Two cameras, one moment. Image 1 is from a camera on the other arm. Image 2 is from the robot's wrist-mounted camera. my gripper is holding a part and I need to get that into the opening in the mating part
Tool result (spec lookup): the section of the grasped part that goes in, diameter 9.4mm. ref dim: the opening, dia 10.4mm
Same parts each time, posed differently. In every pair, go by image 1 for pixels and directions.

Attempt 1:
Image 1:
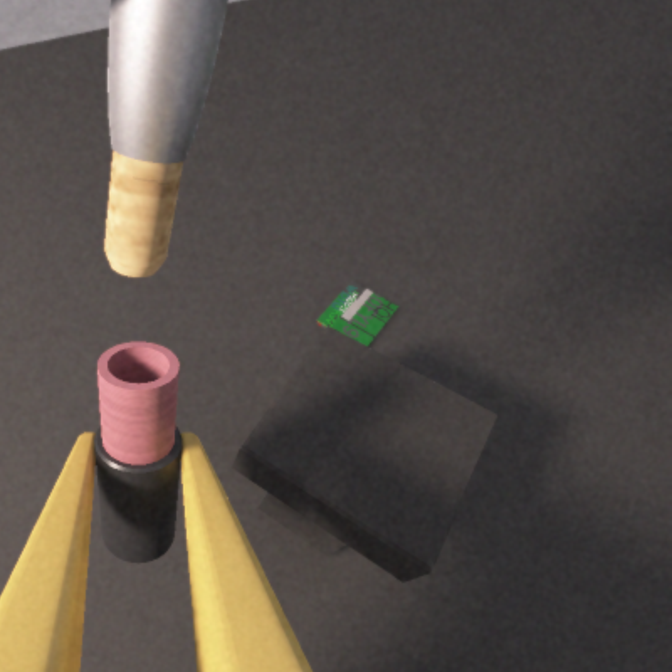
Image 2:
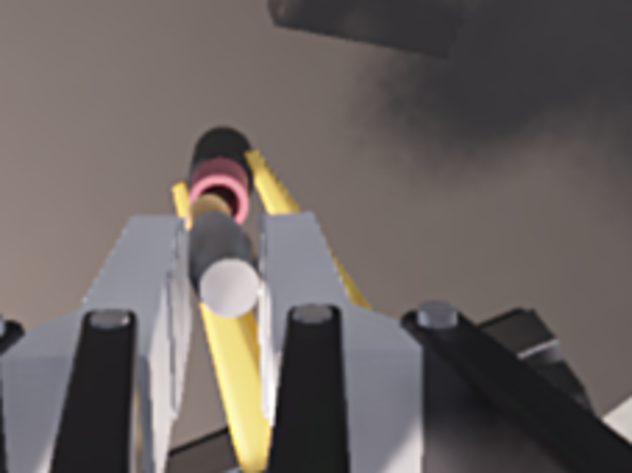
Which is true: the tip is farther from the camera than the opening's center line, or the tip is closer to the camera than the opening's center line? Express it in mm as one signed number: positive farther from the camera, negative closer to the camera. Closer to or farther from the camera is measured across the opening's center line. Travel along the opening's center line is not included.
3.5
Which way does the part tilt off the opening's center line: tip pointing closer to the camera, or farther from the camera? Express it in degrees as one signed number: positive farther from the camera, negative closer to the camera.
0
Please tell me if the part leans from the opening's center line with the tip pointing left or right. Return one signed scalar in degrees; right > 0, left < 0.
-7
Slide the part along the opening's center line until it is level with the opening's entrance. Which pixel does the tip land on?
(134, 352)

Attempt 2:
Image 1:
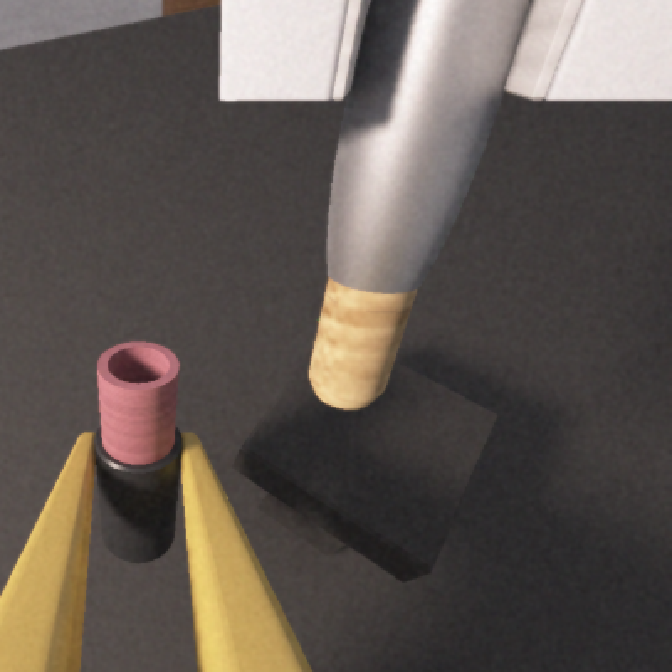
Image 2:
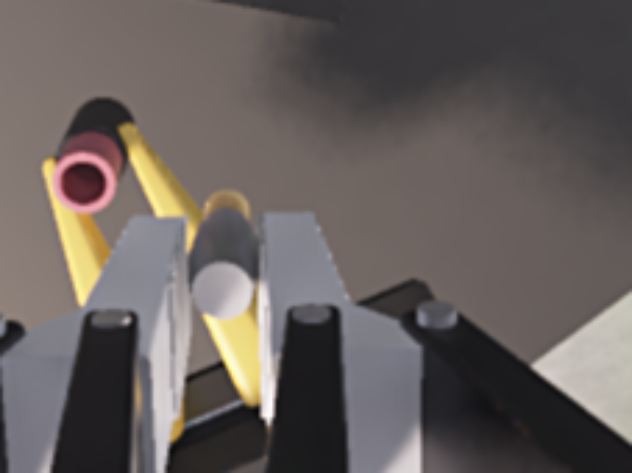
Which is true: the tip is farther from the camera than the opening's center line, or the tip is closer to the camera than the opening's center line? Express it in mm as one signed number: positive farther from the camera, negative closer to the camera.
-9.5
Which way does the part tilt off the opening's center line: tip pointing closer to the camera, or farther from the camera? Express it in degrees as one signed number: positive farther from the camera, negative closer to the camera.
-4
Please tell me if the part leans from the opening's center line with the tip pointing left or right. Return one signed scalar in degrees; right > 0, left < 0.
3
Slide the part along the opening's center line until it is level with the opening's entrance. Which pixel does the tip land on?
(329, 431)
